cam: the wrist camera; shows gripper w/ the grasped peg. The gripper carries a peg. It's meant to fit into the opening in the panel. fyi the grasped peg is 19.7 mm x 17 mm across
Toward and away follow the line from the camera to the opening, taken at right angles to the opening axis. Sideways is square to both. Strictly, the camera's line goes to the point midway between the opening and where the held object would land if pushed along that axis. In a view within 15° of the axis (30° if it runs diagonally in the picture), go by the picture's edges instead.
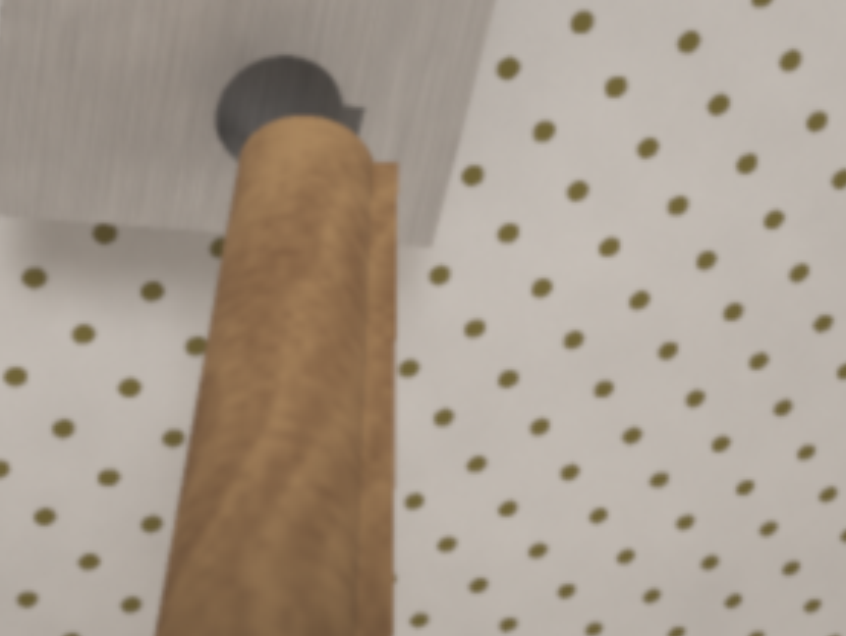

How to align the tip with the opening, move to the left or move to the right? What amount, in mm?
0.3 mm left

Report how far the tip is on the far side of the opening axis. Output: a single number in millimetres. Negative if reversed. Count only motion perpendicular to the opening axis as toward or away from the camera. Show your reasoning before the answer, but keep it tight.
Tip at [306, 171], opening at [280, 116]
Gap along the axis ≈ 14.1 mm
Pushed straight in, it lands at [285, 124]
Its miss has a component of 9.5 px further from the camera
Scale that way ≈ 6.67 px/mm
Offset = 9.5 / 6.67 = 1.4 mm
Final answer: 1.4

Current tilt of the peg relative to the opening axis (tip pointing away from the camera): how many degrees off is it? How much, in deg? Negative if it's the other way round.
-6

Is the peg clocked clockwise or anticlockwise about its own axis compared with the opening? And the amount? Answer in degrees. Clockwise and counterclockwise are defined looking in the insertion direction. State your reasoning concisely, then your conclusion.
Across its tip, its midline runs from [227, 166] to [385, 176]
Matched to the opening, that would run from [228, 155] to [383, 187]
So it's rolled about 11° anticlockwise
Final answer: 11° anticlockwise

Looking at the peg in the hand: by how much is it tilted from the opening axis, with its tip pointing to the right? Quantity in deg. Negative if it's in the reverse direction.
18

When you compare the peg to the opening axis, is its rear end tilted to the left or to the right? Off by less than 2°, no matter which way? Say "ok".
Left
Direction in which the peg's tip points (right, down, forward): [0.10, -0.59, 0.80]
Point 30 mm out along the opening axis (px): [327, 225]
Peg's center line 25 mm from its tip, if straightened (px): [352, 277]
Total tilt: 19°
